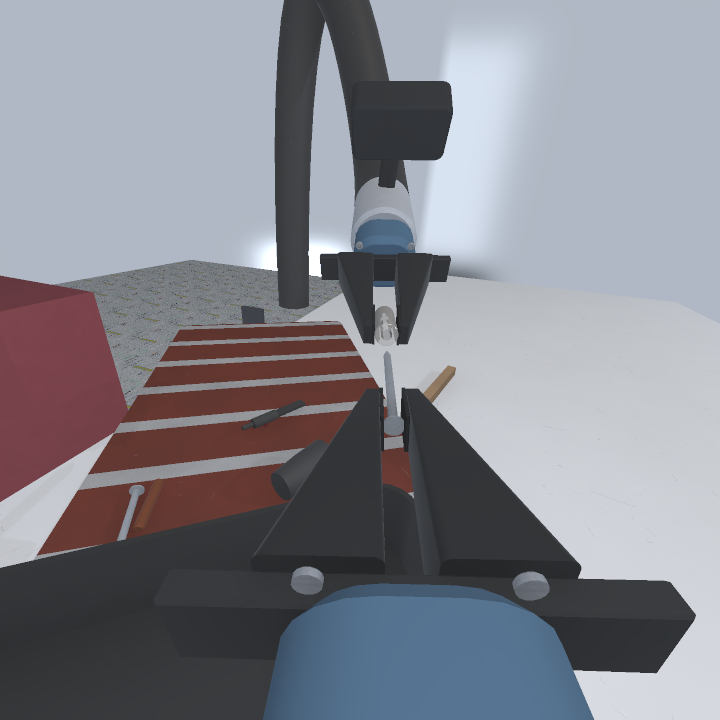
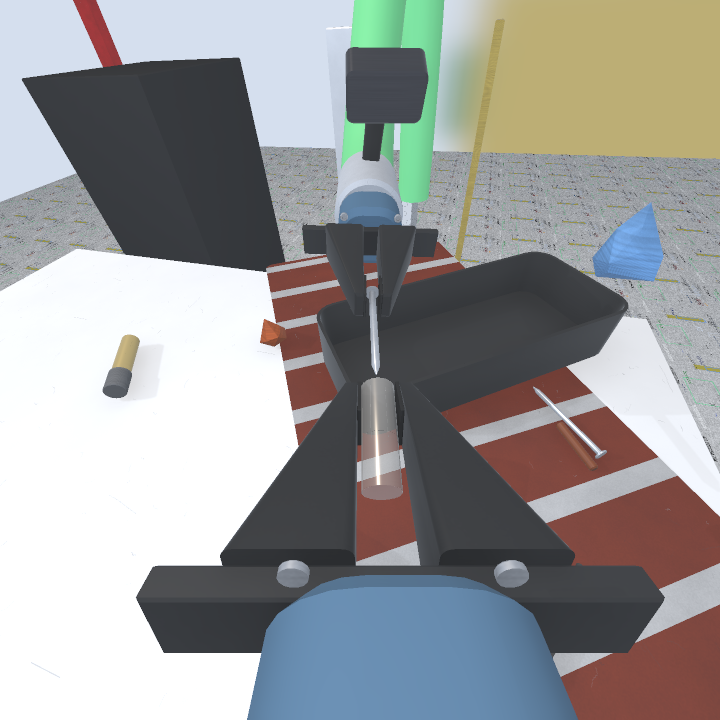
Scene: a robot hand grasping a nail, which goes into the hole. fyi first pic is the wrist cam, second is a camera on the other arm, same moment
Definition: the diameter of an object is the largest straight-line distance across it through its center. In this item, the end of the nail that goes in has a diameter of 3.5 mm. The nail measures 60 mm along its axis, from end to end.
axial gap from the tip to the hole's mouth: 10 mm
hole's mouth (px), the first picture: (386, 335)

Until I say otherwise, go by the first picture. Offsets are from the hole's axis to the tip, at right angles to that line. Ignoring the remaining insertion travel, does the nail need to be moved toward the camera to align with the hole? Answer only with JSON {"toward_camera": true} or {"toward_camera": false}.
{"toward_camera": true}

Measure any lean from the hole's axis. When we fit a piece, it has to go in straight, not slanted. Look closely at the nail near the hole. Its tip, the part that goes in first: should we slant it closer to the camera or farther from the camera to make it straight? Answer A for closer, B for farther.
B

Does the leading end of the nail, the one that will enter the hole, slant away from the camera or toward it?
toward
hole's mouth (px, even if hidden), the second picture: (377, 387)
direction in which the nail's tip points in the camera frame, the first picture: [0.03, -0.44, 0.90]
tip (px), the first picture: (386, 351)
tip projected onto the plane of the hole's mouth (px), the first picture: (385, 344)
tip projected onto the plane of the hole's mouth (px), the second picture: (377, 395)
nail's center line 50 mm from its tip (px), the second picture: (372, 303)
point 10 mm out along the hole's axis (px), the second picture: (376, 366)
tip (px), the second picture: (376, 374)
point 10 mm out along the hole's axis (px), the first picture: (387, 341)
